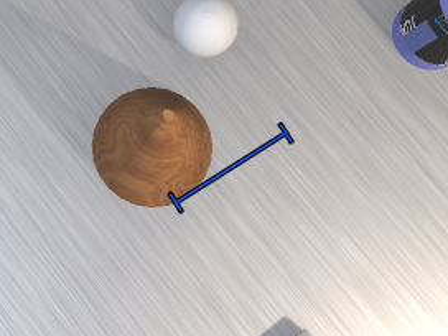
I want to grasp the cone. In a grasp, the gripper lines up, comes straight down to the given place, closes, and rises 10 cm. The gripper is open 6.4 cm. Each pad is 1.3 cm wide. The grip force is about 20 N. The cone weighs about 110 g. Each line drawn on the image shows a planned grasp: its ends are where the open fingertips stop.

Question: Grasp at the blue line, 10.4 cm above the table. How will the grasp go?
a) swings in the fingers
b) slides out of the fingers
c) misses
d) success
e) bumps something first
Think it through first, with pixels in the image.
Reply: Open fingertips: (175, 202) and (285, 133)
Way in: clear.
Between the pads: nothing. They close 2.4 cm to the side of it.
Answer: c
